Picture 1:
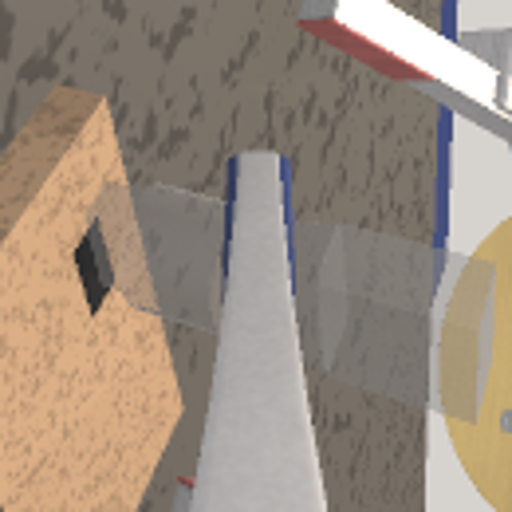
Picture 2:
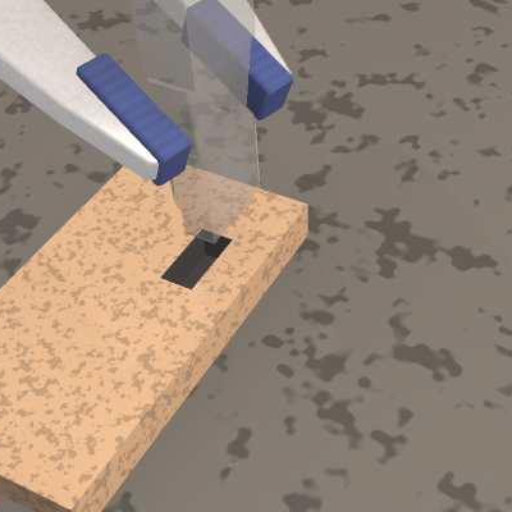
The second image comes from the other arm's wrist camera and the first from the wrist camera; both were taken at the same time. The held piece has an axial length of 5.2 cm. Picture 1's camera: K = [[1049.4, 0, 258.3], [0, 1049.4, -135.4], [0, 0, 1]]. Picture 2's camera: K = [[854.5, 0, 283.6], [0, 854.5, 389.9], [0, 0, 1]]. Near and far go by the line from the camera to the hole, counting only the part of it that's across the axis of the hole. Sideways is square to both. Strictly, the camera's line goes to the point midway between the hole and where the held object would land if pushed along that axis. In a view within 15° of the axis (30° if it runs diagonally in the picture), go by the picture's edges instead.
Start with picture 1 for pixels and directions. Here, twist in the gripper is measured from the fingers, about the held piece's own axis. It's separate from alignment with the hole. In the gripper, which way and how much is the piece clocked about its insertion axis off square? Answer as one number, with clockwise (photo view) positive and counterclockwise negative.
-14°
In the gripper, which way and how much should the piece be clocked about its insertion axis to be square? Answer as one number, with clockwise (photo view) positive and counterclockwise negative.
14°
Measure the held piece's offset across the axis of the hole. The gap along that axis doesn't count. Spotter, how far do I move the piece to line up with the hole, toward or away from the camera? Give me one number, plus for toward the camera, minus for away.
-7.5 mm
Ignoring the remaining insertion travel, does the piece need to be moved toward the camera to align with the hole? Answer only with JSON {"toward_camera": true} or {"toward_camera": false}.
{"toward_camera": false}
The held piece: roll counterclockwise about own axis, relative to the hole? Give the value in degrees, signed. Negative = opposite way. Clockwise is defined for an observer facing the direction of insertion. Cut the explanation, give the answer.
-1
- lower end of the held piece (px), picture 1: (103, 232)
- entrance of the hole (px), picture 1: (94, 267)
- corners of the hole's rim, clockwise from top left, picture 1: (97, 214), (115, 280), (92, 319), (72, 253)
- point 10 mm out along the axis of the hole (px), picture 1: (157, 286)
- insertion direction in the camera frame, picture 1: [-0.92, -0.12, 0.37]
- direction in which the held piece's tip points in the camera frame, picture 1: [-0.92, -0.12, 0.37]
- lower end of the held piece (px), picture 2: (219, 216)
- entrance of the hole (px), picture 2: (197, 258)
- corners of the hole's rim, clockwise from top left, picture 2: (202, 228), (232, 239), (191, 289), (159, 277)
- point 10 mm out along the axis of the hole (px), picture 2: (190, 216)
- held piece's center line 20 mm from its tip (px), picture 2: (209, 126)
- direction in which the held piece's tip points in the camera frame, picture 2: [0.03, 0.61, 0.79]
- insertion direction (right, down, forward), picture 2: [0.03, 0.61, 0.79]
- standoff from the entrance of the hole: 3.2 mm
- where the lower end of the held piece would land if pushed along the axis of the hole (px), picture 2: (221, 229)
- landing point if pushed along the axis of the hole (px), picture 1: (83, 226)
